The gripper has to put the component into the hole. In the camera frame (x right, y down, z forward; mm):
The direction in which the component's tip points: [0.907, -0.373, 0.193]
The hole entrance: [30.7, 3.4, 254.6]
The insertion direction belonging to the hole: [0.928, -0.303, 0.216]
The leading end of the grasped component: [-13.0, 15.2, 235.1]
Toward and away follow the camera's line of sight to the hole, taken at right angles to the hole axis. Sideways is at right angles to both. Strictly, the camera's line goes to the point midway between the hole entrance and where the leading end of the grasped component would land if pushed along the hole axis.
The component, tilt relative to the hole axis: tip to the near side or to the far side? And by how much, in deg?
2 degrees to the near side
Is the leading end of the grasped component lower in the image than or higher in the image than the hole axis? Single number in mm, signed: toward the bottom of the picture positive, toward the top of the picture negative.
-2
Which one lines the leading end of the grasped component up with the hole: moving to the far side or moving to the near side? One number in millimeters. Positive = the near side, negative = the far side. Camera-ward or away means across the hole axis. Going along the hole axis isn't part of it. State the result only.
-9
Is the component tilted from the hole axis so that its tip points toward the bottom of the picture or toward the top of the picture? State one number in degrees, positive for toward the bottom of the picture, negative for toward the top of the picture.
-4
